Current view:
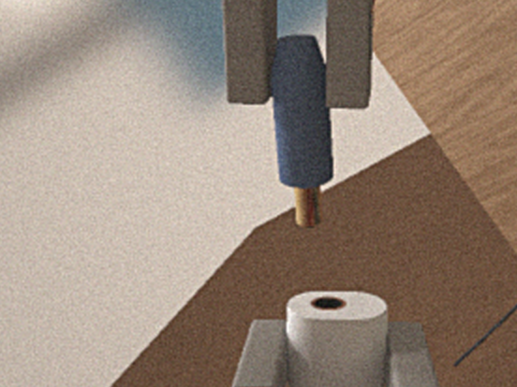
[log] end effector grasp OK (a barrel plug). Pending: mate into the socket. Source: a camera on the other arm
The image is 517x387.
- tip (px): [309, 223]
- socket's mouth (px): [328, 303]
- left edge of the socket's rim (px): [313, 303]
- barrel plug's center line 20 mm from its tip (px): [303, 135]
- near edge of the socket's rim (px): [328, 309]
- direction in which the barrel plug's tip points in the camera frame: [0.05, 0.95, 0.31]
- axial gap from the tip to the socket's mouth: 17 mm
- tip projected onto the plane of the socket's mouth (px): [309, 301]
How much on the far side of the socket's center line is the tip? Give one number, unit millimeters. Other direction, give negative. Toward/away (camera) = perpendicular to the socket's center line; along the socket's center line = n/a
+1
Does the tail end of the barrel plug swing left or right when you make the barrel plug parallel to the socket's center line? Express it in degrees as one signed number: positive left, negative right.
-4
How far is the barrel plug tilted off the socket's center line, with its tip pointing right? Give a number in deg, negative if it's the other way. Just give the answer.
+4
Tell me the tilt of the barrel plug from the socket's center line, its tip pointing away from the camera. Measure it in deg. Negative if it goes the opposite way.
+16
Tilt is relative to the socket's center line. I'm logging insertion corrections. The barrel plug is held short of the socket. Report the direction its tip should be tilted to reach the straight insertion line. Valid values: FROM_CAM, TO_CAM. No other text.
TO_CAM
